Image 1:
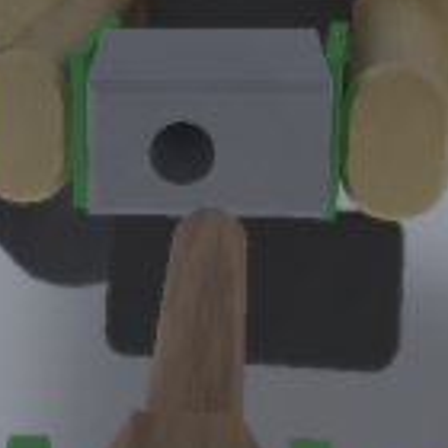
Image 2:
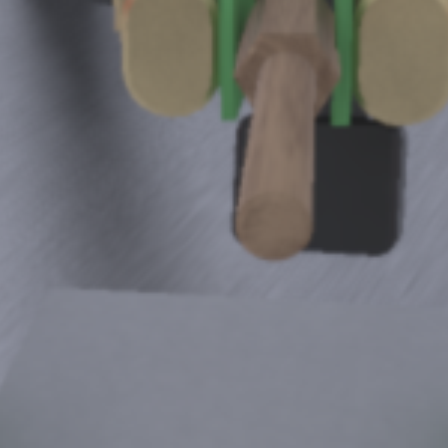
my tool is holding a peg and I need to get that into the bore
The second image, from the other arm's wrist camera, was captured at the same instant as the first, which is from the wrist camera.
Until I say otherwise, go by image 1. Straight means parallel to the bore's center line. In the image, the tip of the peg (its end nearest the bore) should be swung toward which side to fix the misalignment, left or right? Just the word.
left
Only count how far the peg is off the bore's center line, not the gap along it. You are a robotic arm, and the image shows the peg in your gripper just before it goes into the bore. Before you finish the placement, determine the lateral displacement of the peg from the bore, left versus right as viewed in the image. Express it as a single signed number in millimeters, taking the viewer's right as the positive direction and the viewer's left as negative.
+3.0 mm
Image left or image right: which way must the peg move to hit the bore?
Image left
